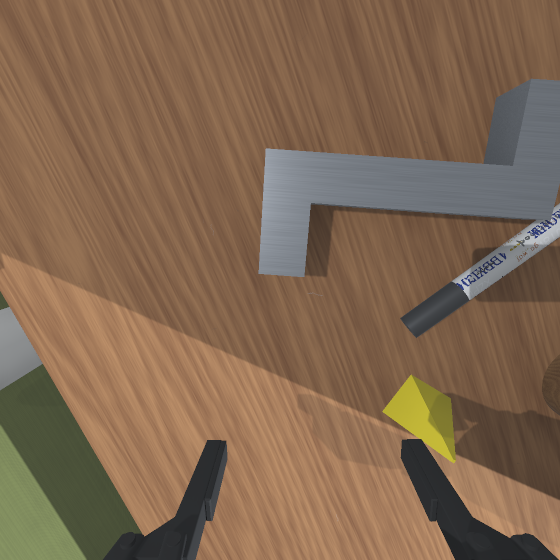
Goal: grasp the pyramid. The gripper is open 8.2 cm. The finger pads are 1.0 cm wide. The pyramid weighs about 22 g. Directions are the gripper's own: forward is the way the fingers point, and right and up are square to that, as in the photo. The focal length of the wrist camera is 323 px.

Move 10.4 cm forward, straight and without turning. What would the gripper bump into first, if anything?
The table

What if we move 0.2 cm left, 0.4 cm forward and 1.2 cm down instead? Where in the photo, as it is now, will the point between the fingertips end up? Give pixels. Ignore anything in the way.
[309, 463]

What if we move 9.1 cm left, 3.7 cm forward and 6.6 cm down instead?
[165, 498]

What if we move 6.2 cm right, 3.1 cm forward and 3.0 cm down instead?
[415, 455]
